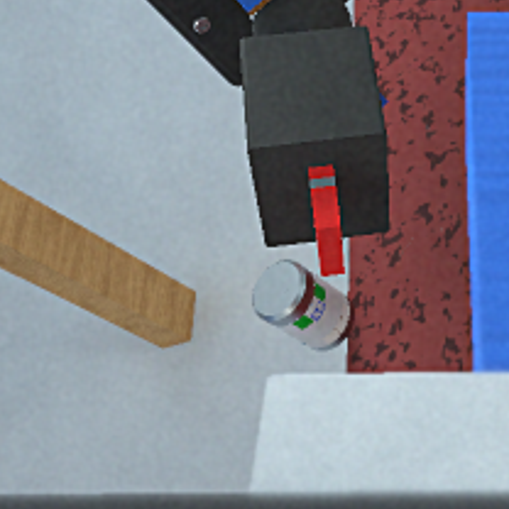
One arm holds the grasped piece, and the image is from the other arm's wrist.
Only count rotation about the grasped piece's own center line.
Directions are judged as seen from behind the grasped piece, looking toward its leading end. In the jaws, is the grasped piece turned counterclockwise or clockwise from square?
Counterclockwise

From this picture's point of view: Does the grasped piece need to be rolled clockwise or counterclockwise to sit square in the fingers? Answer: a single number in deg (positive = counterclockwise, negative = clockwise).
25.5

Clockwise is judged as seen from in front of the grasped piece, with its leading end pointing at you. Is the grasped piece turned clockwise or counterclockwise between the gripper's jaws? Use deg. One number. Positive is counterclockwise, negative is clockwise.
-25.5
